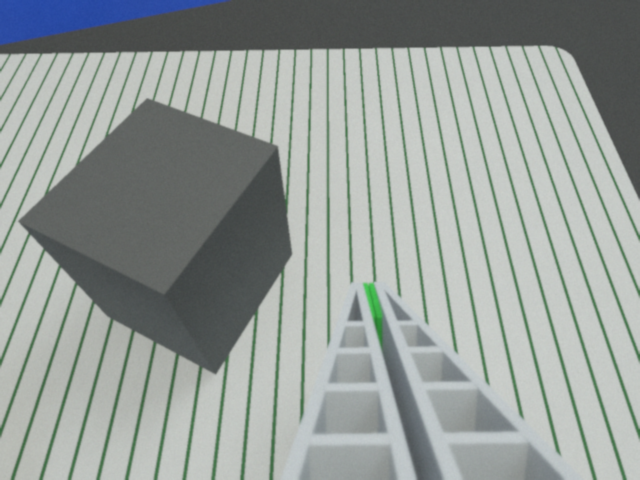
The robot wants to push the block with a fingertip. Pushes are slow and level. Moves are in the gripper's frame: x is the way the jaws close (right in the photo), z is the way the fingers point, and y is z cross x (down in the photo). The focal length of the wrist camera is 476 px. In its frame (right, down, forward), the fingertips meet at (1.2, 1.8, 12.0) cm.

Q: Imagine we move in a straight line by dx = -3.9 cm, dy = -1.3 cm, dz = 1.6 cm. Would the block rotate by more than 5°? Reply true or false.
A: false

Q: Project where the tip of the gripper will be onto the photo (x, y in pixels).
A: (221, 243)

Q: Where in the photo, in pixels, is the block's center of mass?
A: (182, 241)

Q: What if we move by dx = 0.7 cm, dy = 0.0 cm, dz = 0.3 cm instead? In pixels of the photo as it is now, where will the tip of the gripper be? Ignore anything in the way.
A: (393, 303)

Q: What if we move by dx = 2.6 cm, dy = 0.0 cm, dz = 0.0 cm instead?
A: (469, 307)

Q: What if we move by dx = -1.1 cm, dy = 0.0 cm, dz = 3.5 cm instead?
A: (324, 264)

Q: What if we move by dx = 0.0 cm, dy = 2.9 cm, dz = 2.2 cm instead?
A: (361, 365)
